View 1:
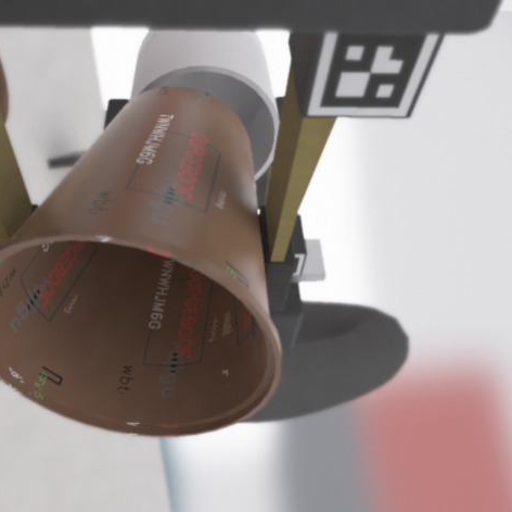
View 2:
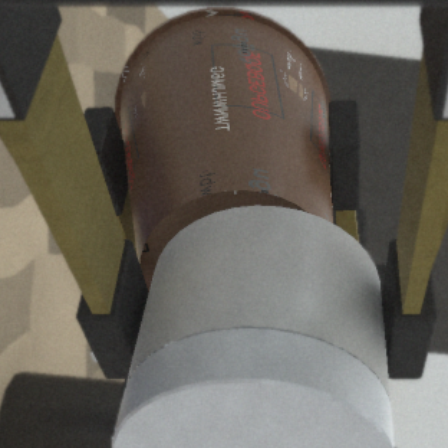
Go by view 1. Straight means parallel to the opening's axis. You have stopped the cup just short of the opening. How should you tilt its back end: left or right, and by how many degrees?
Right, 8.2°
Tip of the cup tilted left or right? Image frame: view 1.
Right
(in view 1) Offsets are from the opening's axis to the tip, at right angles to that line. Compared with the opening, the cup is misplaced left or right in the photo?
Left
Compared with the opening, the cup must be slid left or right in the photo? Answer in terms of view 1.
Right
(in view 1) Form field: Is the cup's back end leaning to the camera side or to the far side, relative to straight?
The back end leans 3.5° to the camera side.
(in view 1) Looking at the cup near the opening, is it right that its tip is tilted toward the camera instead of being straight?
No
